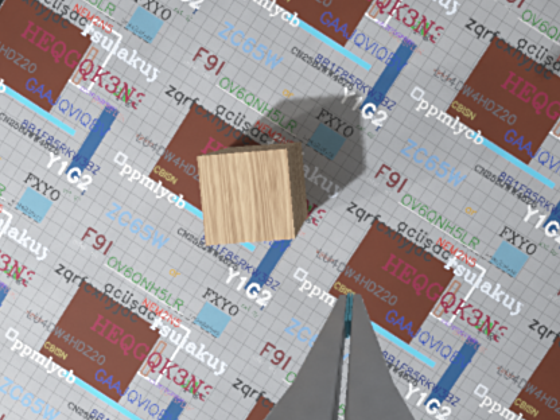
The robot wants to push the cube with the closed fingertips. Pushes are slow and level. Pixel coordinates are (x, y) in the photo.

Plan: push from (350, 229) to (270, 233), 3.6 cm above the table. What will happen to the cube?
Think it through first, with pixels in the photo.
In the photo, it goes mostly left.
The center of mass is at (257, 188). Projected to the push's height, it's at (254, 191).
The push's line passes below the center of mass.
Pushing left, below the center of mass, turns it clockwise.
Answer: It slides, and turns clockwise by about 30° (seen from above).
